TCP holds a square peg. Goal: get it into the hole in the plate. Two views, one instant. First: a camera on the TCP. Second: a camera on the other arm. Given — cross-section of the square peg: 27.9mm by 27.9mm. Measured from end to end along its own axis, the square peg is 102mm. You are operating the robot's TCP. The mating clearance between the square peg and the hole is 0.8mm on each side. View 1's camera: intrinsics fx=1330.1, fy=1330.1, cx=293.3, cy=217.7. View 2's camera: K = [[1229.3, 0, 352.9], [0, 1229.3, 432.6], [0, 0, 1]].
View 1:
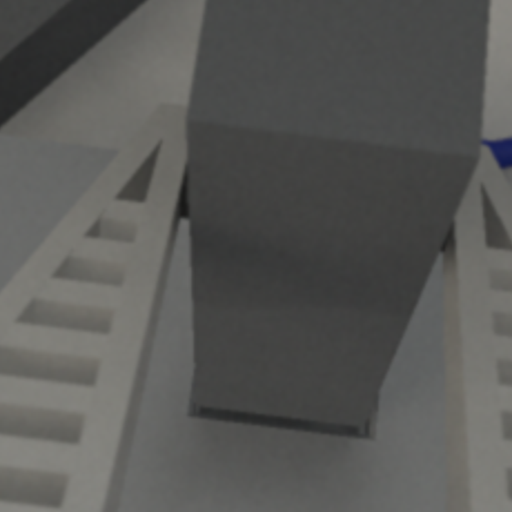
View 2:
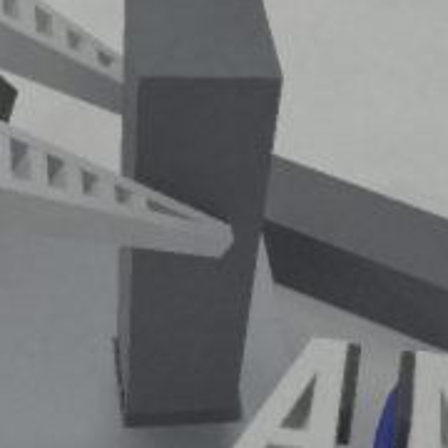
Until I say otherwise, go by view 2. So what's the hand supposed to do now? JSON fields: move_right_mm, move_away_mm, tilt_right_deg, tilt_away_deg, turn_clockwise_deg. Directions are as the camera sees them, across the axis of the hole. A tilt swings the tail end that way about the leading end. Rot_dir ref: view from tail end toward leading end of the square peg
{"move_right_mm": 0.7, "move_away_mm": -0.4, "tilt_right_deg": 0, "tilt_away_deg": 0, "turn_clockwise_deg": 0}
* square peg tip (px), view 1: (289, 336)
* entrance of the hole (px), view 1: (292, 338)
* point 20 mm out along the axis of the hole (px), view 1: (299, 299)
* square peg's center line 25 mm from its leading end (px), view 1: (298, 285)
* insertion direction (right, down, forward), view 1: [-0.06, 0.39, 0.92]
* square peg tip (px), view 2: (175, 369)
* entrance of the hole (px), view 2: (177, 378)
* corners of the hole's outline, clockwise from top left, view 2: (115, 338), (225, 334), (240, 419), (125, 425)
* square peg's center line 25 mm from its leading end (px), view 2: (180, 303)
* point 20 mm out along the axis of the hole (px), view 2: (181, 327)
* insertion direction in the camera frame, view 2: [-0.16, 0.61, 0.78]
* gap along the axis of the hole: 3 mm
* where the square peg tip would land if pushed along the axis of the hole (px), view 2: (174, 376)
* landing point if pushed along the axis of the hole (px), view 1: (288, 341)
